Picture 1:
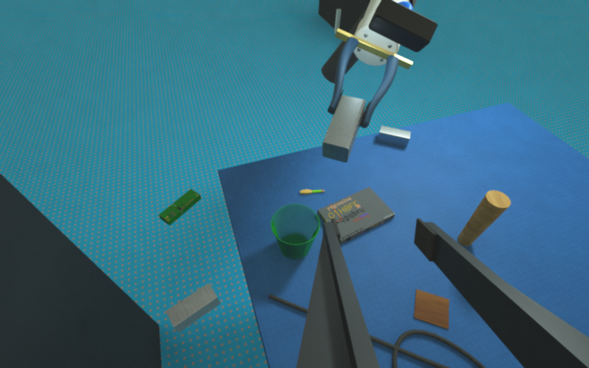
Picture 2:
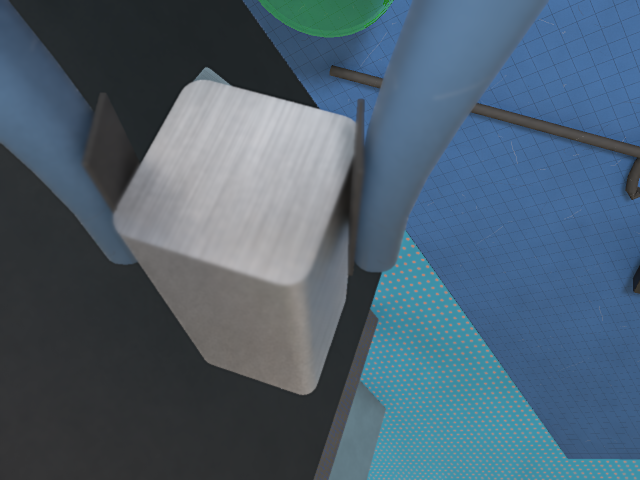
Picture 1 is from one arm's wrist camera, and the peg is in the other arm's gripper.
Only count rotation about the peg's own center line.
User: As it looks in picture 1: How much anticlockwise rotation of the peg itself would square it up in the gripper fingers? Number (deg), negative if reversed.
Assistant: -17
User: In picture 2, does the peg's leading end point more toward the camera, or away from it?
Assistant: Away
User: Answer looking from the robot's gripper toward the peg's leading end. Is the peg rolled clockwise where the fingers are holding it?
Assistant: Yes
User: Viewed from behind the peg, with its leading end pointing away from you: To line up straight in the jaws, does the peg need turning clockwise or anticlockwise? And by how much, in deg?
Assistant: 17° anticlockwise
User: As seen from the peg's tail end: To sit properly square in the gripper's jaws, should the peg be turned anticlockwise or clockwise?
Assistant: Anticlockwise
